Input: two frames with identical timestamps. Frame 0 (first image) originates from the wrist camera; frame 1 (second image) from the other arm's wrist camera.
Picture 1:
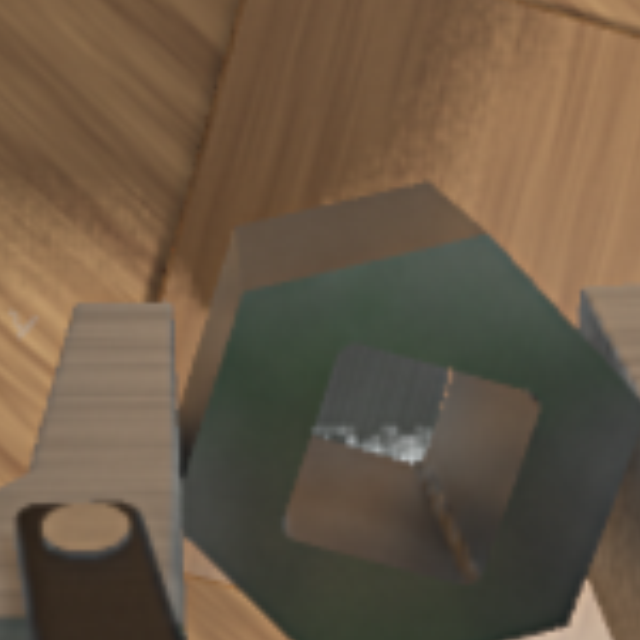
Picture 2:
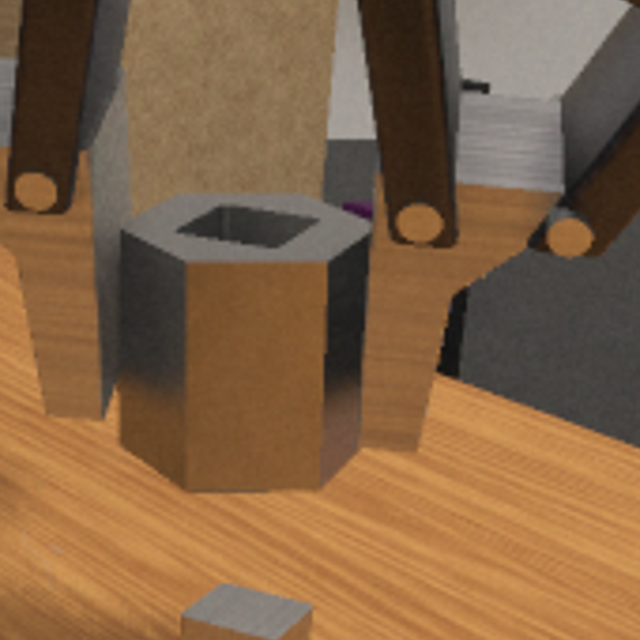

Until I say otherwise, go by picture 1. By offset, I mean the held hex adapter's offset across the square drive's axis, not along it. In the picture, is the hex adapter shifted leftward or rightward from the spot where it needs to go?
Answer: It's shifted leftward.

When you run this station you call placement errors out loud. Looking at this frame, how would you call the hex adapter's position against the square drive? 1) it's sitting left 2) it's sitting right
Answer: 1

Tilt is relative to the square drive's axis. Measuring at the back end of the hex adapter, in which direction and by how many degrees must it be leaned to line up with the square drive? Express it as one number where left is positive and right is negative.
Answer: -3°

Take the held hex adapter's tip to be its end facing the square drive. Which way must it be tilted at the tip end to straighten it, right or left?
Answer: left

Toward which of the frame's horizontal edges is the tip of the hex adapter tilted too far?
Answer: Toward the top edge

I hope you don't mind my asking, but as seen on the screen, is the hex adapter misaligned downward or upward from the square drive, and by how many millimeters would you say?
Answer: Upward, 5.3 mm

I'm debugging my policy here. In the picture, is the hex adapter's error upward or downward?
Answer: Upward
